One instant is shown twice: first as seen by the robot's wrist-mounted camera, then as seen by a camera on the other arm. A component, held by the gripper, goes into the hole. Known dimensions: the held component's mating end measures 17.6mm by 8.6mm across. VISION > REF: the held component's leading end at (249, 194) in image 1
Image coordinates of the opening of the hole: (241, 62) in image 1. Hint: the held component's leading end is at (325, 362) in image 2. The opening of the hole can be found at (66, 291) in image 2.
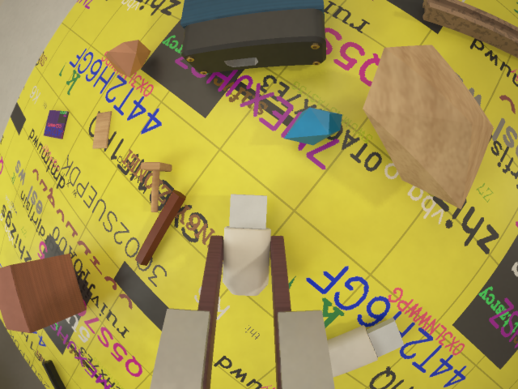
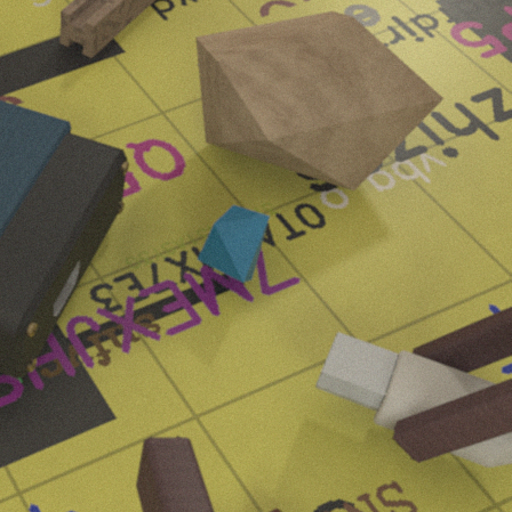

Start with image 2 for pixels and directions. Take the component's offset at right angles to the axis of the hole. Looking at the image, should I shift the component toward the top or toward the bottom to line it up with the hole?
Shift it toward the bottom of the image.
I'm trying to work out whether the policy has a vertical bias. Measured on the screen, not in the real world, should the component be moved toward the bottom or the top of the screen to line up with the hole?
Bottom
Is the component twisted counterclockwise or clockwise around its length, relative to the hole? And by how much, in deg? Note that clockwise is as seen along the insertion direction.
clockwise, 13°
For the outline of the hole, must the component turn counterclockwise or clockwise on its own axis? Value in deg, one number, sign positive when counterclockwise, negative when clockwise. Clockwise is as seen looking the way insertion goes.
13
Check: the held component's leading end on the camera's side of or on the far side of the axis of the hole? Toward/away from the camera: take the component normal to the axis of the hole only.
far side
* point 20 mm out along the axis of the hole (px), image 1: (240, 95)
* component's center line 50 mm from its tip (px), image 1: (245, 292)
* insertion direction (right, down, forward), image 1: [0.02, -1.00, 0.01]
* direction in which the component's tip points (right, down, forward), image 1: [0.04, -1.00, 0.02]
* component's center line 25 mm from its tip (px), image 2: (421, 398)
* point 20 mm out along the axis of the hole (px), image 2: (130, 315)
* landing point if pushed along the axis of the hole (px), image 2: (75, 271)
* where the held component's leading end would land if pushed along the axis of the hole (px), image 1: (252, 59)
